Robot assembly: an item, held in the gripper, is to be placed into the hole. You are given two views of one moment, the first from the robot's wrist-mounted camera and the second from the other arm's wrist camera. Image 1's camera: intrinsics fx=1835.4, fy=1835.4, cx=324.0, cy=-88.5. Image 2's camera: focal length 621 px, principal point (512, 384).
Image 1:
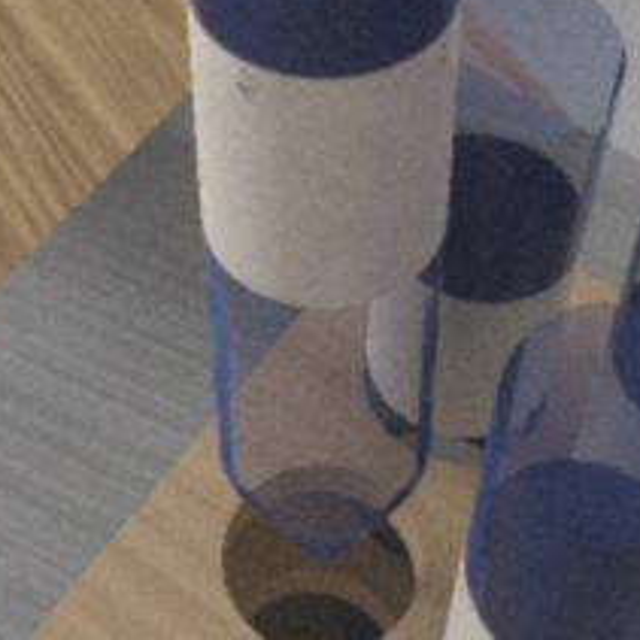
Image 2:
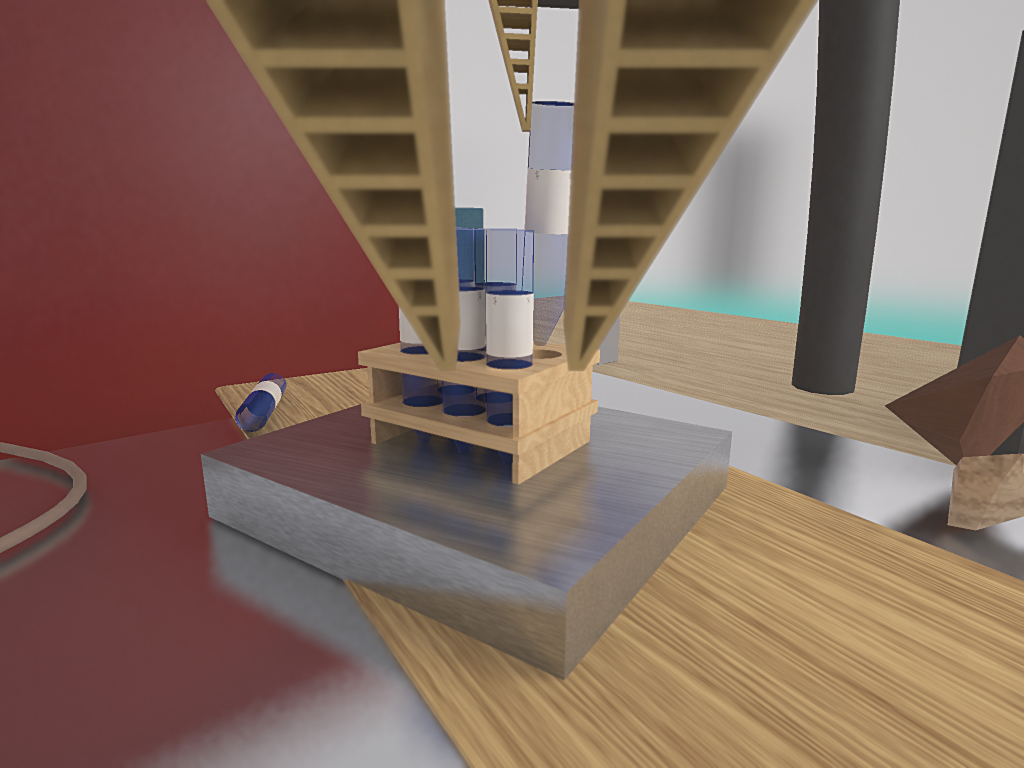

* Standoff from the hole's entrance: 4.5 mm

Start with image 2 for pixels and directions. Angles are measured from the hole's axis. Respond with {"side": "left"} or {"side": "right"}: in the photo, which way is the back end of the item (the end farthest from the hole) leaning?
{"side": "right"}

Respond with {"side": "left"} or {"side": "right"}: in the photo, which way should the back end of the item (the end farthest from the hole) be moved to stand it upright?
{"side": "left"}
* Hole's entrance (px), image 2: (540, 354)

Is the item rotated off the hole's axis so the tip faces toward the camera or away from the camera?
Away

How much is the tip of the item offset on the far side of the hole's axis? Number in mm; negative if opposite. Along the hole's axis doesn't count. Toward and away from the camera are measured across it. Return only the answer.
0.0

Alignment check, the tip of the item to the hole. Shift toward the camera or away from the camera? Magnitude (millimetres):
0.0 mm
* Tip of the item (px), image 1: (324, 537)
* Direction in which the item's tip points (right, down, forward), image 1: [0.00, 0.75, 0.66]
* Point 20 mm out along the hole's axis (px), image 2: (541, 311)
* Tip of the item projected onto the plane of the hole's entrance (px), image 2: (540, 354)
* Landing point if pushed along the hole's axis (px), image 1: (322, 557)
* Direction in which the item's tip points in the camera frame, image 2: [-0.04, 0.94, 0.33]
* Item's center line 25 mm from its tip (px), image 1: (324, 394)
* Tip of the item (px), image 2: (540, 344)
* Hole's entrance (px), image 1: (321, 557)
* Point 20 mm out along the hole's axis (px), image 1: (329, 463)
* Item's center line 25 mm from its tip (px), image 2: (543, 291)
